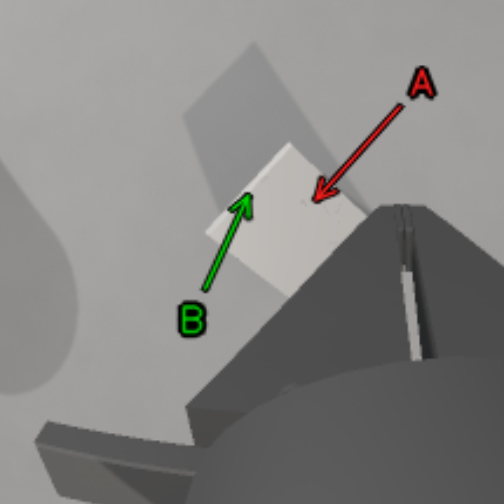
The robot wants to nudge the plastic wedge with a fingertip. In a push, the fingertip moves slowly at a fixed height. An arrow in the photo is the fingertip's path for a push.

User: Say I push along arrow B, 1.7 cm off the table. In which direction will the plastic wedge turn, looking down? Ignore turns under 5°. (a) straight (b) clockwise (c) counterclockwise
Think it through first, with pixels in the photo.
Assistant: The push goes from (205, 289) to (247, 196).
In the photo, it goes mostly up.
The center of mass is at (290, 223).
The push's line passes left of the center of mass.
Pushing up, left of the center of mass, turns it clockwise.
Answer: b
